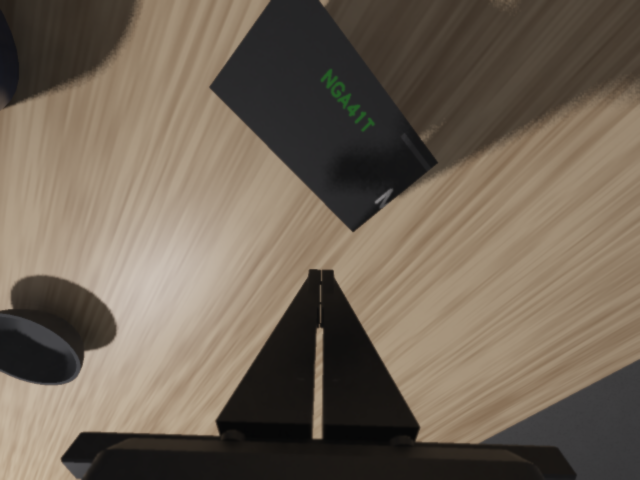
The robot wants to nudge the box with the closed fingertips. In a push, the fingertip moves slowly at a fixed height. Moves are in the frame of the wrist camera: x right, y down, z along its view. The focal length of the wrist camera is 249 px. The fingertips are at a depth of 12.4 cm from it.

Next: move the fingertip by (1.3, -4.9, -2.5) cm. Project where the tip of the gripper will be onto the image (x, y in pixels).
(354, 164)

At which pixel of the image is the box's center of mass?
(328, 124)

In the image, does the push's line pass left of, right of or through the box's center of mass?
Right of it

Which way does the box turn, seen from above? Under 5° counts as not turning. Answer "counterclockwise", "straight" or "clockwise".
counterclockwise

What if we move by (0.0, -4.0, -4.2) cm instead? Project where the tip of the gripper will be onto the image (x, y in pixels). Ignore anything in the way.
(321, 176)

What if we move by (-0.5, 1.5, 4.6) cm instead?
(314, 290)

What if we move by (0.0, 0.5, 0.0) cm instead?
(321, 288)

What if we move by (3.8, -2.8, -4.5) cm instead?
(441, 213)
